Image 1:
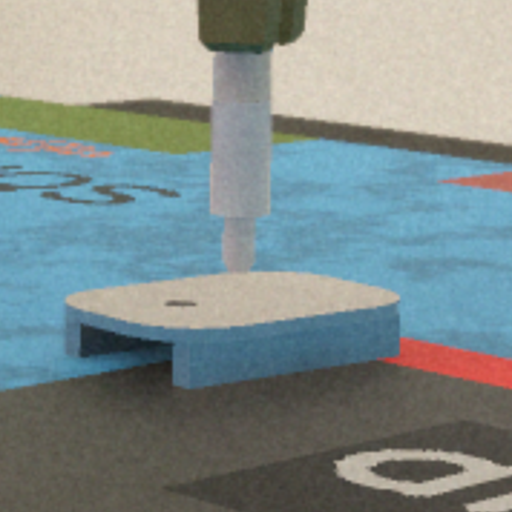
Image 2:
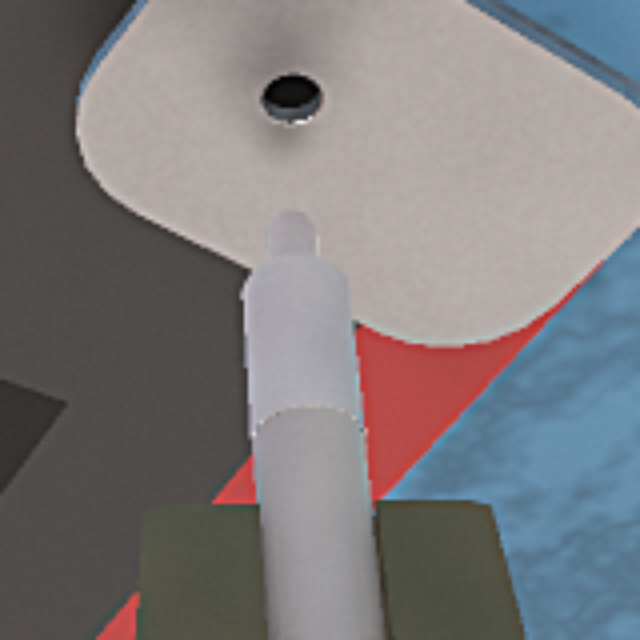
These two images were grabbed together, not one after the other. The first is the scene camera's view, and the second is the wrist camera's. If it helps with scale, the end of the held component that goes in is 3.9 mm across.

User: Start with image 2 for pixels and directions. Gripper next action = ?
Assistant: Move the held component 0.9 mm to the right and 7.3 mm toward the viewer. Then guide it straight in.
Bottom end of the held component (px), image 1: (238, 271)
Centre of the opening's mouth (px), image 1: (180, 303)
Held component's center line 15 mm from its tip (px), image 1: (241, 150)
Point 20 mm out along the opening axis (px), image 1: (183, 142)
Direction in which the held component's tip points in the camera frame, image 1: [-0.01, 1.00, 0.06]
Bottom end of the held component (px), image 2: (290, 222)
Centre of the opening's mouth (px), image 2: (292, 100)
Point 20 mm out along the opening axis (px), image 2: (309, 297)
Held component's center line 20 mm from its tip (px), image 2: (307, 429)
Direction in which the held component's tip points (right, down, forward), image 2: [-0.04, -0.74, 0.67]
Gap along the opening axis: 4.6 mm
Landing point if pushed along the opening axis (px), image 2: (286, 180)
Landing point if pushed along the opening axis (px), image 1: (237, 308)
